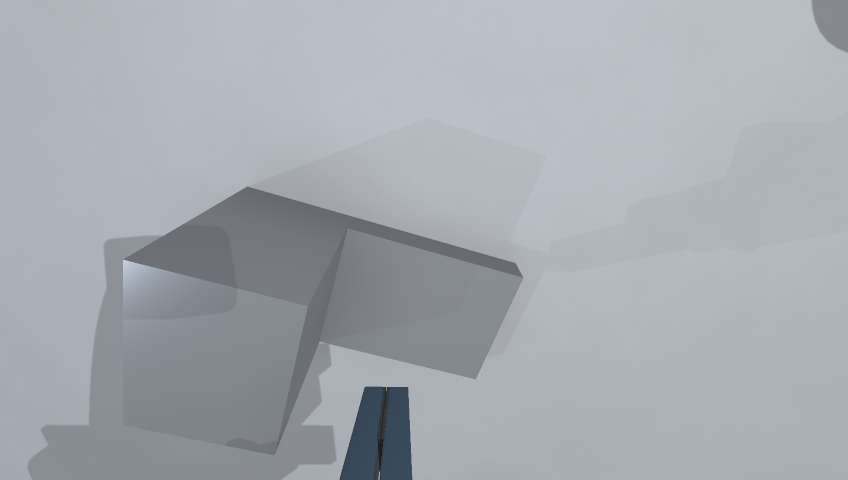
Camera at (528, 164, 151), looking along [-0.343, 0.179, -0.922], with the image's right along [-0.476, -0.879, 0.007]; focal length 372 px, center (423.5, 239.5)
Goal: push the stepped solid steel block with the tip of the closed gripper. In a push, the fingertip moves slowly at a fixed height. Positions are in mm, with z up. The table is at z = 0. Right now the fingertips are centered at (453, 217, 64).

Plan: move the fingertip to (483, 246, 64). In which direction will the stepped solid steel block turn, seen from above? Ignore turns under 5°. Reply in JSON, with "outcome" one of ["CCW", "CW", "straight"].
{"outcome": "straight"}

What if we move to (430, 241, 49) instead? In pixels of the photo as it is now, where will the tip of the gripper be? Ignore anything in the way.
(367, 432)

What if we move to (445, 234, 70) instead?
(354, 455)

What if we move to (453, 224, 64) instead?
(368, 411)
